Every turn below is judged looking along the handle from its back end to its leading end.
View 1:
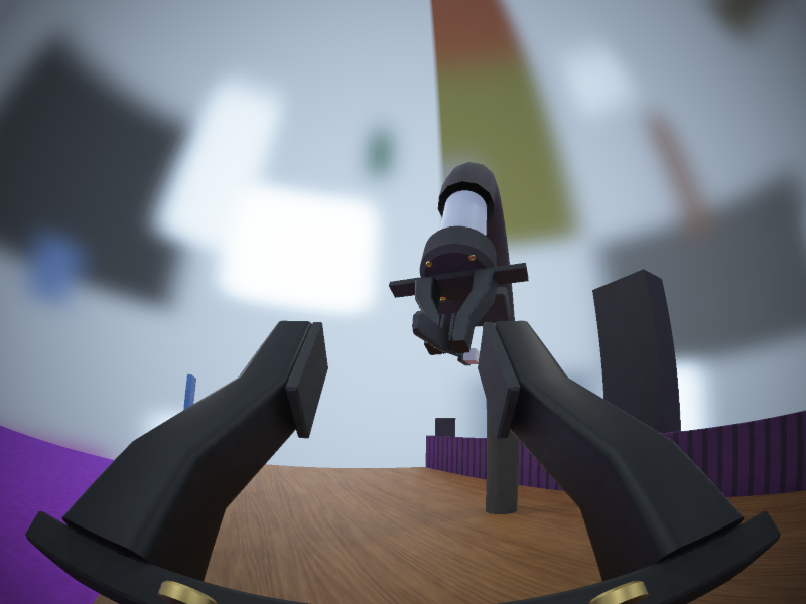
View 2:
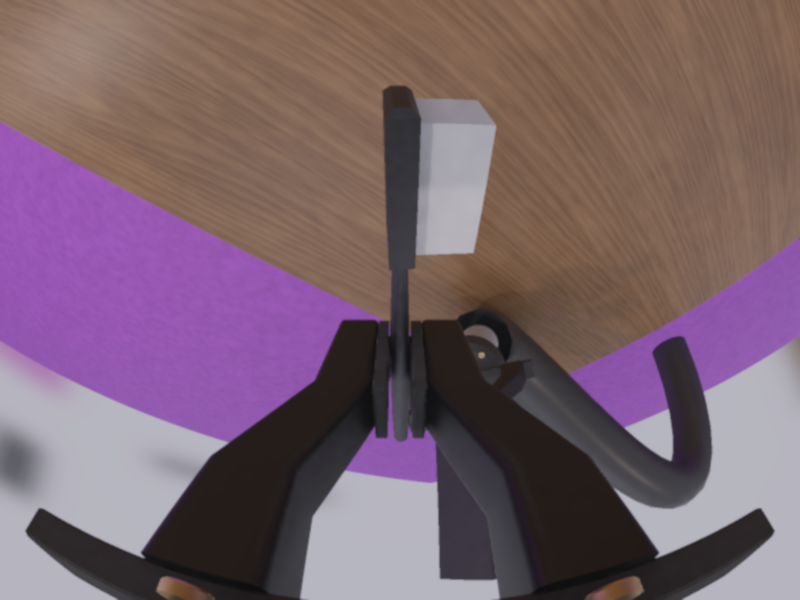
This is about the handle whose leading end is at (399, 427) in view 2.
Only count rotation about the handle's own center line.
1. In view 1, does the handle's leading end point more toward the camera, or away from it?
toward
